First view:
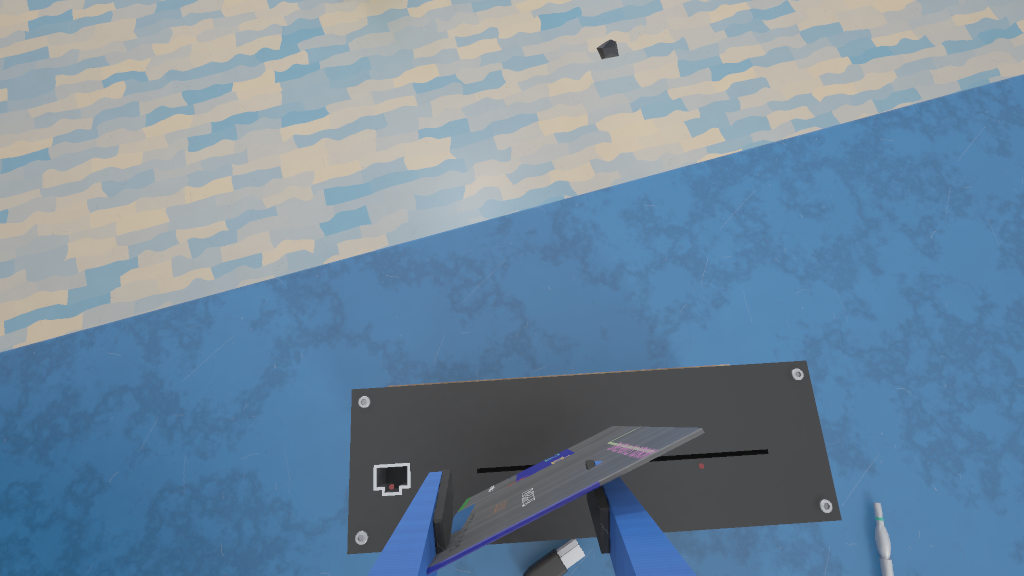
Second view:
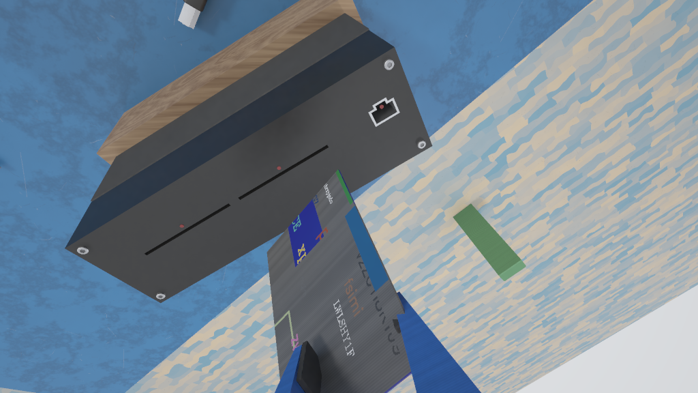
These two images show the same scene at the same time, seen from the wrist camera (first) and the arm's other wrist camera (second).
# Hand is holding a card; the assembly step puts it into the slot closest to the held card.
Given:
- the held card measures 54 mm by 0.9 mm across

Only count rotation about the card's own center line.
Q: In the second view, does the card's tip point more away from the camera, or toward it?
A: Away

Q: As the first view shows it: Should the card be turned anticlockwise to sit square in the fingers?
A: No

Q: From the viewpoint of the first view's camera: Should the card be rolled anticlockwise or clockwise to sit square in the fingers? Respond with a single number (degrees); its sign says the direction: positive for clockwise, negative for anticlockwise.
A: 22

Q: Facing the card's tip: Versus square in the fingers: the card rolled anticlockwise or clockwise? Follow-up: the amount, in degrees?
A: Clockwise, 22 degrees

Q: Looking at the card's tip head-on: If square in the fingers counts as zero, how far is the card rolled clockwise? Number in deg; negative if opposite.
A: 22
